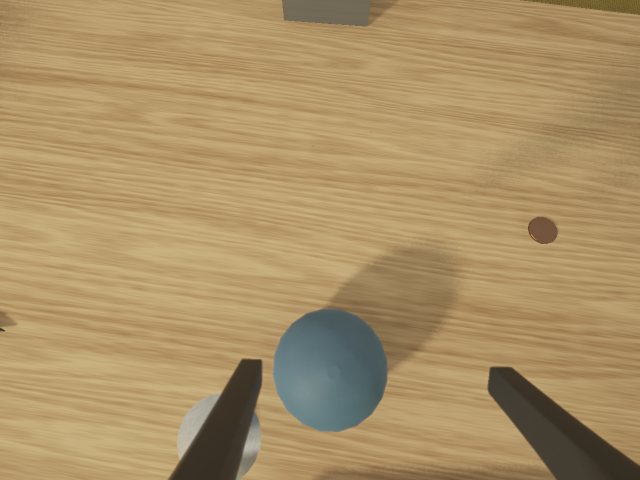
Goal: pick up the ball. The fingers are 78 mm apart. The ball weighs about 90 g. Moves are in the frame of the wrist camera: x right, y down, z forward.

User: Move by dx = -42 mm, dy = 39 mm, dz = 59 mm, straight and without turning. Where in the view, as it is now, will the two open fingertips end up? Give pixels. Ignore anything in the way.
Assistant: (201, 401) and (351, 405)

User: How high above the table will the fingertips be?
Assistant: 48 mm

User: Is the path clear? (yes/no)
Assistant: no

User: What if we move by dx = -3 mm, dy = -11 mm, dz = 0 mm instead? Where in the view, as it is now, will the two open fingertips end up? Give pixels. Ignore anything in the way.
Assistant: (254, 340) and (480, 347)

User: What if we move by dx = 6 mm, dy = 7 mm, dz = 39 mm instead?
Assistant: (289, 353) and (457, 358)
